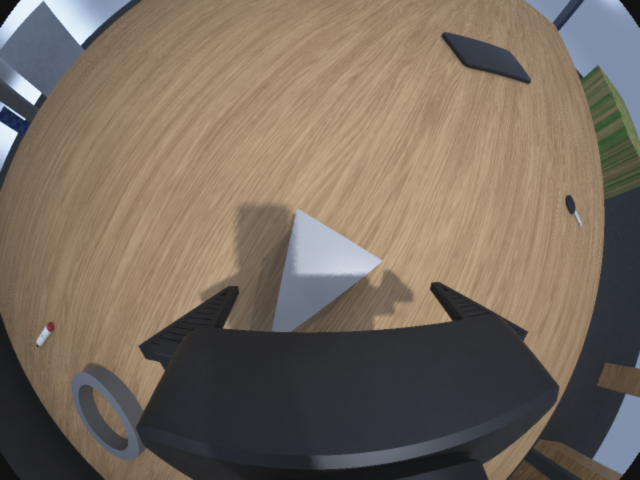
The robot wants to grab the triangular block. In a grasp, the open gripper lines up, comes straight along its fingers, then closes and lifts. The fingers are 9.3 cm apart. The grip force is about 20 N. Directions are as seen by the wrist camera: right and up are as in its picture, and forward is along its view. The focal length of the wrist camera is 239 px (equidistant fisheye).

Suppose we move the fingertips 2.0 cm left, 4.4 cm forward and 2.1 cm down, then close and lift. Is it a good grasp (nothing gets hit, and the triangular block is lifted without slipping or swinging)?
Yes

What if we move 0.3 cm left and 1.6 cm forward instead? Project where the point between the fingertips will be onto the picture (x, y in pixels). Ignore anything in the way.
[329, 284]

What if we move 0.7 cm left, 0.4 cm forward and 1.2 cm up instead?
[321, 264]

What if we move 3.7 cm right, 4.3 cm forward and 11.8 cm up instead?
[382, 108]

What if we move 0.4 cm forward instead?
[337, 288]
